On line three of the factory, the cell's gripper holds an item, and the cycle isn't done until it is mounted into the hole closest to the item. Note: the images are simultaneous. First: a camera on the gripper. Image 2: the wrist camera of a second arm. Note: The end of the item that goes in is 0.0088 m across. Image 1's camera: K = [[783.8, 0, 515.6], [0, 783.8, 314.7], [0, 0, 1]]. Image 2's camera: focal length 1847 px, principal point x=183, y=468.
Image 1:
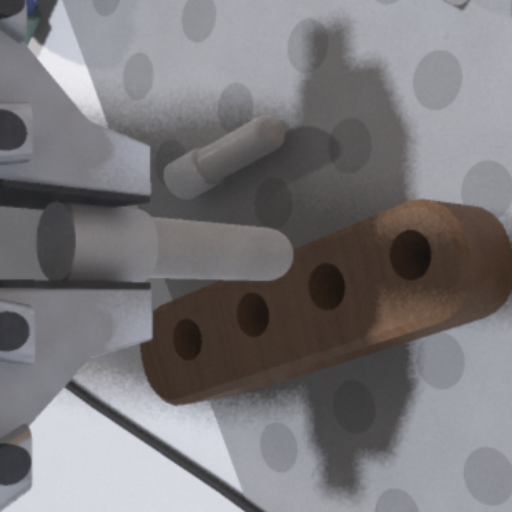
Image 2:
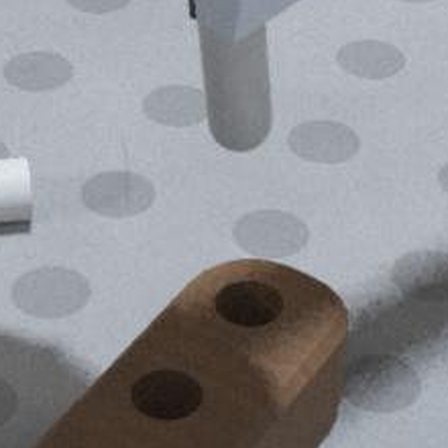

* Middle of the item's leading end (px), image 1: x=286, y=255
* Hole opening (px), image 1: x=410, y=255
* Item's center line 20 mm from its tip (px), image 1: x=179, y=249
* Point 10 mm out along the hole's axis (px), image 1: x=379, y=254
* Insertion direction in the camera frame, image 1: [0.47, -0.05, 0.88]
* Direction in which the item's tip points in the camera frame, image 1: [0.57, -0.01, 0.82]
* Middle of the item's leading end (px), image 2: x=242, y=144
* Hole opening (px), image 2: x=249, y=303
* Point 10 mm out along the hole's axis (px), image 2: x=251, y=251
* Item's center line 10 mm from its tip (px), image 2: x=237, y=85
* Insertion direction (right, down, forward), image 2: [-0.02, 0.69, 0.72]
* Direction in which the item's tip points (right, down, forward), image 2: [0.09, 0.65, 0.75]
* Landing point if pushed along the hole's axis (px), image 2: x=234, y=315
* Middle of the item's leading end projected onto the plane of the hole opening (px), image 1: x=396, y=257
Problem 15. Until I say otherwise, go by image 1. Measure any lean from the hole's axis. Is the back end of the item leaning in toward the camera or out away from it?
away
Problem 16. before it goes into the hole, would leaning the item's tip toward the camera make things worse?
yes
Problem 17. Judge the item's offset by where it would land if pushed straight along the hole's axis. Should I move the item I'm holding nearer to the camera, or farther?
I should move it nearer.
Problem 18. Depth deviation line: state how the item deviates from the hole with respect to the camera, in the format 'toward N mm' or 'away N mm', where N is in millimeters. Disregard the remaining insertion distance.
away 3.5 mm
